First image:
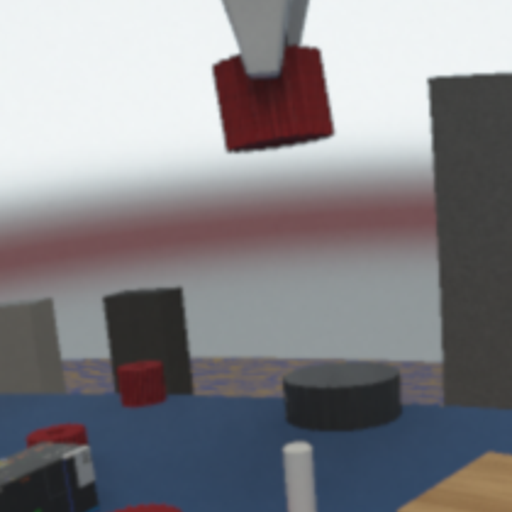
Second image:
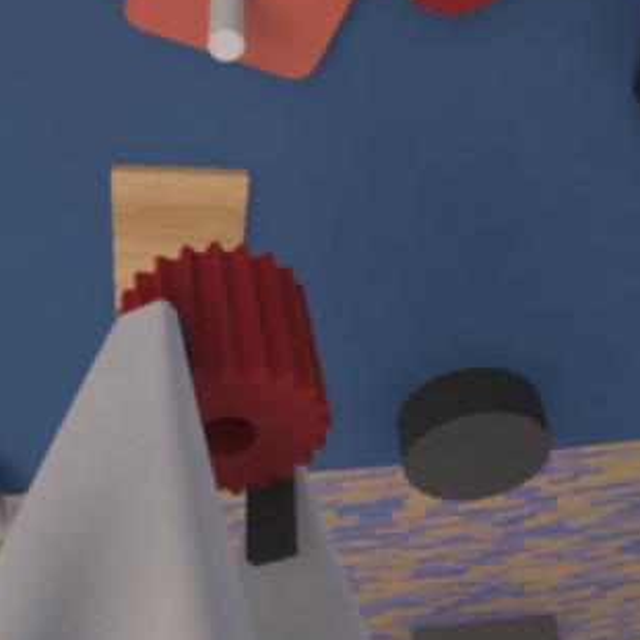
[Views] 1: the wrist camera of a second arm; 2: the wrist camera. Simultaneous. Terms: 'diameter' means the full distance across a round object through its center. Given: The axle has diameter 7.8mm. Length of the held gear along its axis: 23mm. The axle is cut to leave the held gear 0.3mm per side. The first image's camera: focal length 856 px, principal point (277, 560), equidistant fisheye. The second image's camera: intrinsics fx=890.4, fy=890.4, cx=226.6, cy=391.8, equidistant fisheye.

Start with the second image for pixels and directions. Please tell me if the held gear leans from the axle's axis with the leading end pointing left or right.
left
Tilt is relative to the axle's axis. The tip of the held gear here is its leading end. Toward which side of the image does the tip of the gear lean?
Left
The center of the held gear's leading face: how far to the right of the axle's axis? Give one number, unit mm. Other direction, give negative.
-1.9
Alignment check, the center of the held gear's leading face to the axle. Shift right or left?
right
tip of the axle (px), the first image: (297, 446)
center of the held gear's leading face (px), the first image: (280, 143)
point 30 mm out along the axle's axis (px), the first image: (288, 337)
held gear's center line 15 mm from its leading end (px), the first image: (271, 87)
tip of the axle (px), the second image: (226, 47)
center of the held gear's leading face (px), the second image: (212, 313)
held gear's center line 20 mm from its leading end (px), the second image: (224, 419)
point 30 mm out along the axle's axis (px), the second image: (226, 120)
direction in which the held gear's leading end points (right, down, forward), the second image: [-0.09, -0.76, 0.64]
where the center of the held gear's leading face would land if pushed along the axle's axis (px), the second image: (217, 51)
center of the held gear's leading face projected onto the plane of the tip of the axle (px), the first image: (305, 445)
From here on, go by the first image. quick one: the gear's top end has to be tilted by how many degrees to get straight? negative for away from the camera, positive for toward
+3°
